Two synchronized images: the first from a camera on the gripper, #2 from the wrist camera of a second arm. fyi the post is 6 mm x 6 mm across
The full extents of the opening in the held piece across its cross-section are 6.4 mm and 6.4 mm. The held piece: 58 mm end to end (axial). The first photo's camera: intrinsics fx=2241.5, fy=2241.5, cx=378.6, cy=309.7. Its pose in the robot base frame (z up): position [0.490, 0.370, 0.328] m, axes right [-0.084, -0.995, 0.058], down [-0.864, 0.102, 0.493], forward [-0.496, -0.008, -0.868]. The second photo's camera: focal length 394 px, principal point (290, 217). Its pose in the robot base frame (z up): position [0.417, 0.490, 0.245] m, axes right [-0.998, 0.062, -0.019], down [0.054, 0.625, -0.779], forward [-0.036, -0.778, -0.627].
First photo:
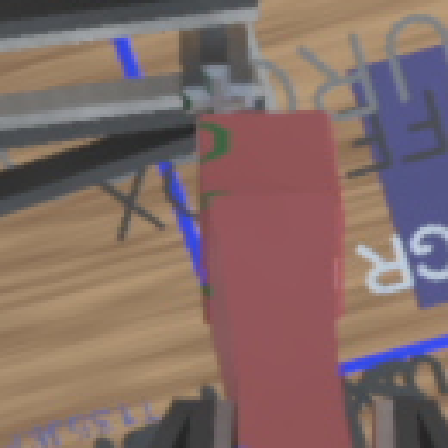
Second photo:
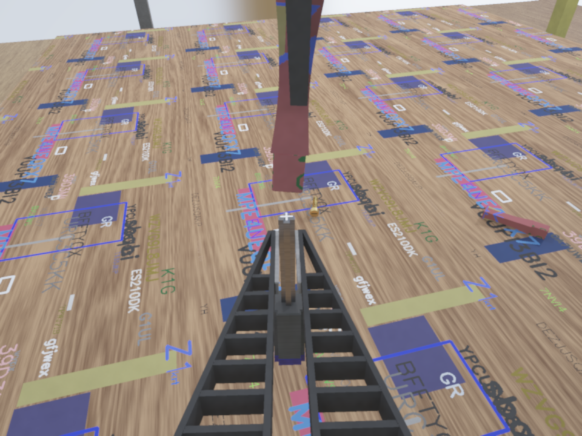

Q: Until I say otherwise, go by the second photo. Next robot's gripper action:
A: Swing the held piece's tail end 4° left, pivoting on its leading end. Twist it 4° counterclockwise, as seen from its tail end. Shift the held piece 0.7 mm left and 3.3 mm toward the camera. Then push it straight on.
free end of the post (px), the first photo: (217, 102)
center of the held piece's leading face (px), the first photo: (263, 168)
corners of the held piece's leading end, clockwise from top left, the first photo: (195, 111), (330, 108), (329, 222), (198, 226)
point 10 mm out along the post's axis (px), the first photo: (221, 155)
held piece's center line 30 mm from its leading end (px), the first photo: (284, 392)
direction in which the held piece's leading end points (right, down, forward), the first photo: [-0.09, -0.56, 0.82]
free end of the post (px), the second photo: (286, 216)
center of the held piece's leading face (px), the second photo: (287, 184)
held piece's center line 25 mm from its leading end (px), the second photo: (292, 115)
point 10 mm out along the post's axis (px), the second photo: (285, 193)
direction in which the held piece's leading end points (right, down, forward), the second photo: [-0.06, 0.80, 0.60]
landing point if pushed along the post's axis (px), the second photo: (288, 210)
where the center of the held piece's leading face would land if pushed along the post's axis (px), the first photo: (257, 107)
